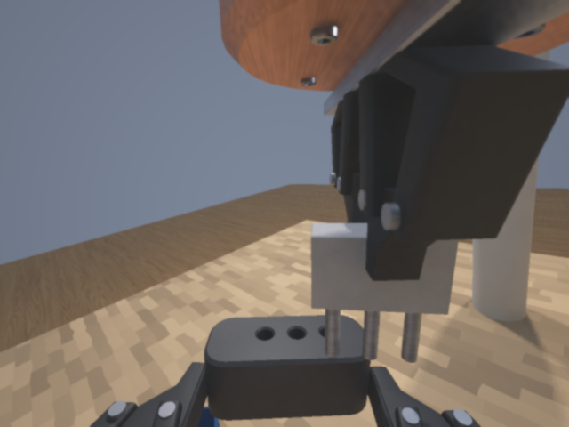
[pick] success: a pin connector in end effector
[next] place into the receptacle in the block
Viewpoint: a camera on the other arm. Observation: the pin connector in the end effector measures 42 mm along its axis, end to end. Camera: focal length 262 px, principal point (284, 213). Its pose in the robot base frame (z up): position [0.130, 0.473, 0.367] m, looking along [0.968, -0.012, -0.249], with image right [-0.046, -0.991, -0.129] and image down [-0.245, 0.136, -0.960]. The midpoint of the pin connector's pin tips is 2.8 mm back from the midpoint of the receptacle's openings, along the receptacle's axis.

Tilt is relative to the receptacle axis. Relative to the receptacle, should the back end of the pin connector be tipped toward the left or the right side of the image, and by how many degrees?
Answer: Toward the right side, 2 degrees
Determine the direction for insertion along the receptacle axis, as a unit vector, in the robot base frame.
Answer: [0.00, 0.13, -0.99]
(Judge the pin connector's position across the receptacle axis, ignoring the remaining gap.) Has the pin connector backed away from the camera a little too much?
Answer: No
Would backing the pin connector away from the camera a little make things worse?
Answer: No
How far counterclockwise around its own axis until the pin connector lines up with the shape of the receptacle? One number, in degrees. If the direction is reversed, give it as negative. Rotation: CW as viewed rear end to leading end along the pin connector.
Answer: 10
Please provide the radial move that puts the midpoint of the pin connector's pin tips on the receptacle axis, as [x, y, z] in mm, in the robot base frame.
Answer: [15.0, 22.1, 2.9]
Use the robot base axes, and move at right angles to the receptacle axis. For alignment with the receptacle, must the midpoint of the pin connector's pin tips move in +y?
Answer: yes
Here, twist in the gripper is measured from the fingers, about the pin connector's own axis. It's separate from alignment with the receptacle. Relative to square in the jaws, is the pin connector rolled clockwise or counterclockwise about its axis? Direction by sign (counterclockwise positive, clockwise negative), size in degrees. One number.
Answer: -7
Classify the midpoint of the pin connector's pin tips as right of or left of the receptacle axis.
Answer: right
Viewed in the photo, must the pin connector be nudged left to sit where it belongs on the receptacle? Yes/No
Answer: Yes
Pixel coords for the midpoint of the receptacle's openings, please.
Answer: (296, 332)
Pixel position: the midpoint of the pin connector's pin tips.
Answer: (369, 354)
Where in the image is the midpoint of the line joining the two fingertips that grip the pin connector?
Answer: (377, 258)
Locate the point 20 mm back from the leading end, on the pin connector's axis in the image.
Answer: (372, 299)
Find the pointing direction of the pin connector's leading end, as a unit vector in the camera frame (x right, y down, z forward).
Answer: [0.03, 0.97, 0.25]
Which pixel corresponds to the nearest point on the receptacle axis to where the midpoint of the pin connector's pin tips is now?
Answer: (296, 326)
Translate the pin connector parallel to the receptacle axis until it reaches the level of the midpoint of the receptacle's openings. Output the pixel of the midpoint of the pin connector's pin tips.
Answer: (369, 361)
